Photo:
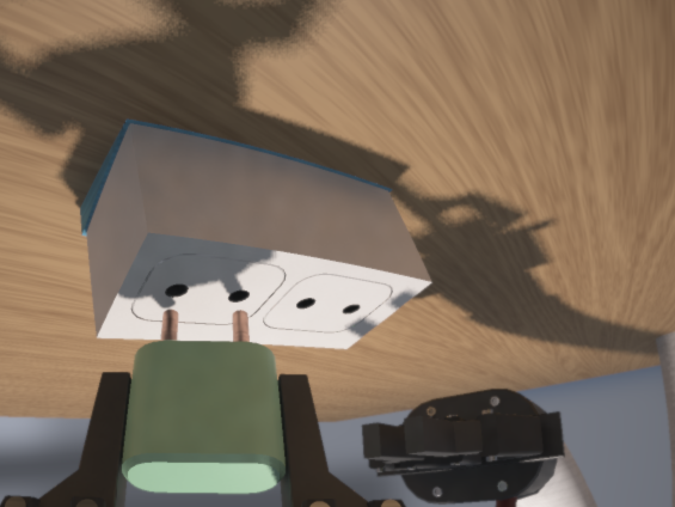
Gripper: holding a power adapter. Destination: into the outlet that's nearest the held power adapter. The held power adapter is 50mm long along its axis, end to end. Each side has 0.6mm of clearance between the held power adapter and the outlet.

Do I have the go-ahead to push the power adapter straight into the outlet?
No. Swing the power adapter's rear end 9° right and 17° to the far side, pivoting on its leading end. Roll it 23° clockwise, as seen from its rear end. Shift the power adapter 2.1 mm right and 3.3 mm to the near side. Then slide it straight in.
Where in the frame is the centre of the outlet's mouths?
(208, 293)
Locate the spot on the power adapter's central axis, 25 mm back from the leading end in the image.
(204, 385)
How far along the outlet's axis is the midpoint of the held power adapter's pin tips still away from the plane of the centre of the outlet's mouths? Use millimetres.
4.1 mm
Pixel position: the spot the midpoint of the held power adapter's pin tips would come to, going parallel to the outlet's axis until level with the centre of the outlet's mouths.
(202, 301)
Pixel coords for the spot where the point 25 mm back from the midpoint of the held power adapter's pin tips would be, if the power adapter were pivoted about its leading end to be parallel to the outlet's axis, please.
(224, 397)
